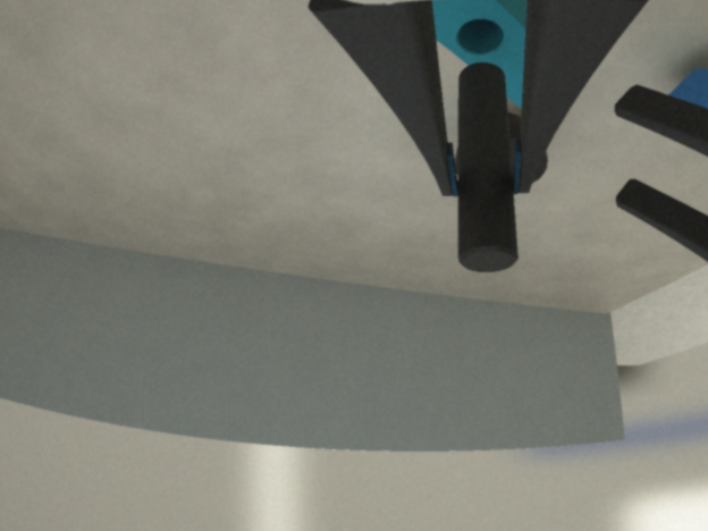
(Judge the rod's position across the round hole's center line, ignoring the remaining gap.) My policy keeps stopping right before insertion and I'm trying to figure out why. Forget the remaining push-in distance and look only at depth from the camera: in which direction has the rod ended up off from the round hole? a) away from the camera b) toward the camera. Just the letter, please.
a
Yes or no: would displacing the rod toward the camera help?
Yes
